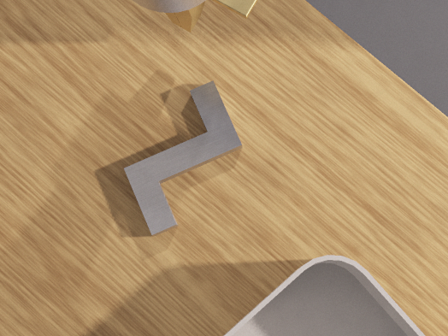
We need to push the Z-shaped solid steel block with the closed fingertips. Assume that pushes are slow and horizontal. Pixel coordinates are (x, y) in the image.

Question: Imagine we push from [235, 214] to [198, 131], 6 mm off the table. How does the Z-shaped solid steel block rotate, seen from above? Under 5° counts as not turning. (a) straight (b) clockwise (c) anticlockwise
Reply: c

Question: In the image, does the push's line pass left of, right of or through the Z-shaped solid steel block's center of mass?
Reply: Right of it

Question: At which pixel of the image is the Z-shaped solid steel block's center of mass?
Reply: [183, 157]

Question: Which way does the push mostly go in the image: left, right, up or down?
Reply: up
